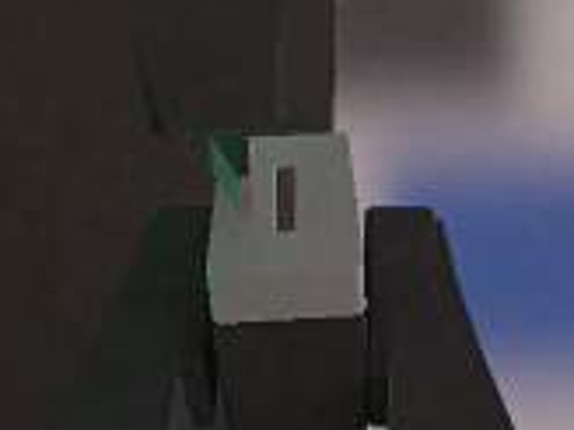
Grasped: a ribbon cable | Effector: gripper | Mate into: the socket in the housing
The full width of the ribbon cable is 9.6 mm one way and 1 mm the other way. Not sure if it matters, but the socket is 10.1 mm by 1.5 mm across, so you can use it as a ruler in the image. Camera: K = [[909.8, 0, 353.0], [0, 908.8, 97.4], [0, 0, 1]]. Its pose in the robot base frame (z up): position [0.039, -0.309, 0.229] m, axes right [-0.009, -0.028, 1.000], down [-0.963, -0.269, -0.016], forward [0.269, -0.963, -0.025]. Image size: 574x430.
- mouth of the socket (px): [285, 195]
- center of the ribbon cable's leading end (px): [232, 194]
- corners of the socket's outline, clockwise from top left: [276, 166], [293, 165], [294, 229], [276, 230]
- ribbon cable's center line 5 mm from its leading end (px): [227, 142]
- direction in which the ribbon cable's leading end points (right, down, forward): [0.02, 0.92, 0.39]
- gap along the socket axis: 2 mm
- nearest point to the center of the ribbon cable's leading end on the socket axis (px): [284, 180]
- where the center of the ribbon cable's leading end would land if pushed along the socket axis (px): [233, 210]

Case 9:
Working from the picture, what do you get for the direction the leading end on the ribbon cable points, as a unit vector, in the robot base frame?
[-0.78, -0.62, 0.00]

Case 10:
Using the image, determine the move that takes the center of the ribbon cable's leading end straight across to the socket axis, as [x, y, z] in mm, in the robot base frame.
[1.5, -1.6, 4.4]

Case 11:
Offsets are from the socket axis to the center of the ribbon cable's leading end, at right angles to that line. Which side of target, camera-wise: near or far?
Near.

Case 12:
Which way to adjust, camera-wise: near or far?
Far.

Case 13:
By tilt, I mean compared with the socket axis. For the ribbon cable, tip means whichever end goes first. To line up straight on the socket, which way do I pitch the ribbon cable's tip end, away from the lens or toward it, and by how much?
Away from the lens, 6°

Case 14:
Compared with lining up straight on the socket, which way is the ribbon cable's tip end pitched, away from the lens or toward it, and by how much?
Toward the lens, 6°

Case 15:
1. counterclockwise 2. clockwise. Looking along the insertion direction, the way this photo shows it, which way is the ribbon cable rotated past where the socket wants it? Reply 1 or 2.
1

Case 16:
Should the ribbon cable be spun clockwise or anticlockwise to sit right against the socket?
clockwise

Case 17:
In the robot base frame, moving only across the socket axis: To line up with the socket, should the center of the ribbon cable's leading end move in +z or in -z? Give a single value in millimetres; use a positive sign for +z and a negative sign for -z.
4
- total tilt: 6°
